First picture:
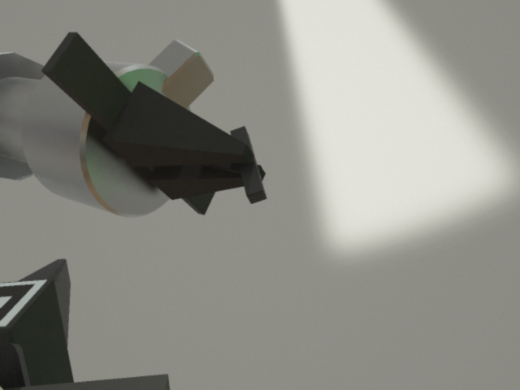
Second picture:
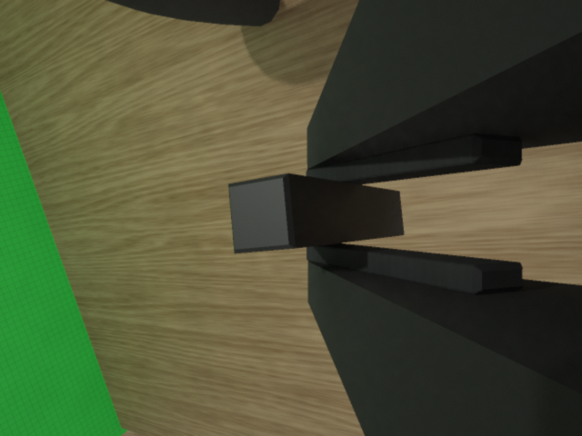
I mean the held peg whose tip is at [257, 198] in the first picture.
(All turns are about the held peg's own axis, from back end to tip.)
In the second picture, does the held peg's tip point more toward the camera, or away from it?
away
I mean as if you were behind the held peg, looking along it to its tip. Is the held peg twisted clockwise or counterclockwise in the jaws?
counterclockwise
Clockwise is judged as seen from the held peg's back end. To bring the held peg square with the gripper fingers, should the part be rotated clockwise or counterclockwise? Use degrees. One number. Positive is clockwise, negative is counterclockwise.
6
